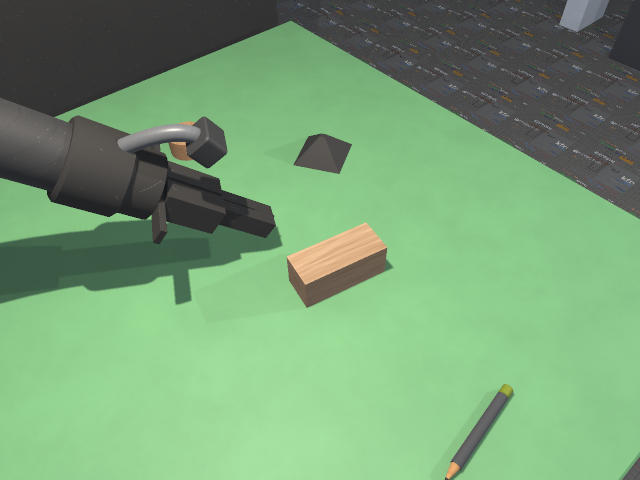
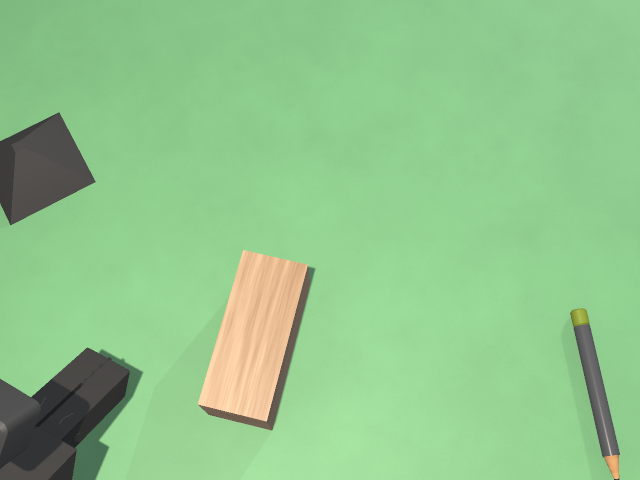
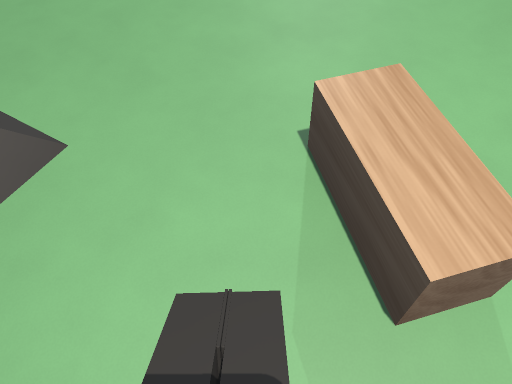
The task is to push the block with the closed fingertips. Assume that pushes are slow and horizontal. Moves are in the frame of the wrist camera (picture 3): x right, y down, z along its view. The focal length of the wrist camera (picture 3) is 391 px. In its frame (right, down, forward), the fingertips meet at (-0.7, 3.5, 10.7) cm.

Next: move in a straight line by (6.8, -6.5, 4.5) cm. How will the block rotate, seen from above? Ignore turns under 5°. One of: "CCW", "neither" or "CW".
CW

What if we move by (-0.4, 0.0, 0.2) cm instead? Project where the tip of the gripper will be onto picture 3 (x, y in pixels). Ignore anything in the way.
(216, 318)

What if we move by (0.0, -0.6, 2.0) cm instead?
(234, 282)

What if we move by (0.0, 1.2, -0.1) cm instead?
(231, 366)

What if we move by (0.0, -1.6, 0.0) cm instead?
(230, 262)

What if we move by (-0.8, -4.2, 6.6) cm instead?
(223, 176)

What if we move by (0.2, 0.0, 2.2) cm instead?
(240, 298)
